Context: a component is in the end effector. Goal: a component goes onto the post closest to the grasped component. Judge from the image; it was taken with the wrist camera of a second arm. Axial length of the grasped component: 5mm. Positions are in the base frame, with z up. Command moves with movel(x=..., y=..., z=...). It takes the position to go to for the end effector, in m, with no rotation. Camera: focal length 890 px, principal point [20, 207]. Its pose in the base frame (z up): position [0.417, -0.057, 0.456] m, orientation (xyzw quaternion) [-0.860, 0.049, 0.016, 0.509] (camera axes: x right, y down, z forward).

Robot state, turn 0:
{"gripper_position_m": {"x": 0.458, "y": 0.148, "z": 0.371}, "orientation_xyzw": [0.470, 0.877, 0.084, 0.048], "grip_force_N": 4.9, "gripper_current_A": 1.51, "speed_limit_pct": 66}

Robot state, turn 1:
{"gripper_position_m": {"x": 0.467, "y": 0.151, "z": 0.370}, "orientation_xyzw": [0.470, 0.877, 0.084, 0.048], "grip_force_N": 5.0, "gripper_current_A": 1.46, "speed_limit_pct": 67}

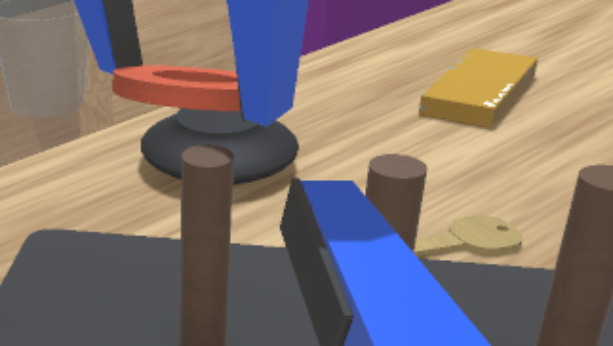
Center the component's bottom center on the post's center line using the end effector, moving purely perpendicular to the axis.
movel(x=0.470, y=0.147, z=0.370)
